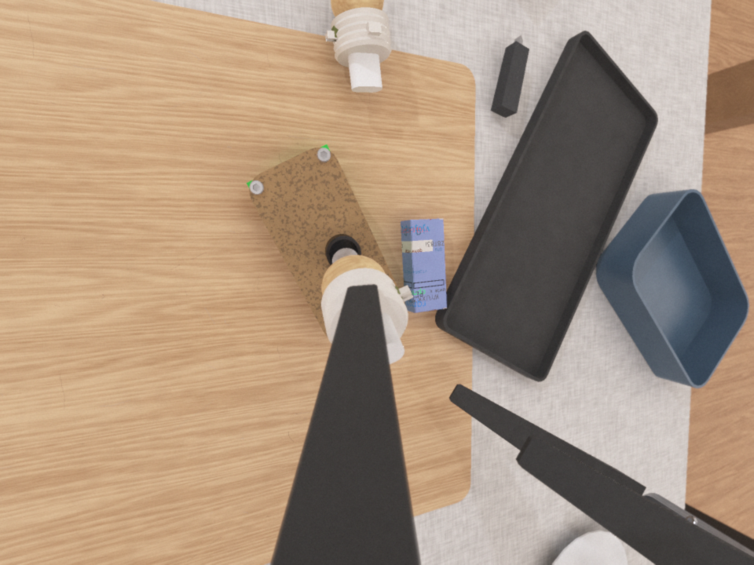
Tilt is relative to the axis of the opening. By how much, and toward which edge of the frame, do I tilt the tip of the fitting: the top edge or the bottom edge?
20° toward the bottom edge
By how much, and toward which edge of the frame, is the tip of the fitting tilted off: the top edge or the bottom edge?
20° toward the top edge
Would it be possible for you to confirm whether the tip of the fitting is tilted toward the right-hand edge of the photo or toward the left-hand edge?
It is tilted toward the left-hand edge.
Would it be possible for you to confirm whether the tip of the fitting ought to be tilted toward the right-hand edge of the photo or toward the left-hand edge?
It ought to be tilted toward the right-hand edge.
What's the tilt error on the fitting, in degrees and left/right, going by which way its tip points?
4° left
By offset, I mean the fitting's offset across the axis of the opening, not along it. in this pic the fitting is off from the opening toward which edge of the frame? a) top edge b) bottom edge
b
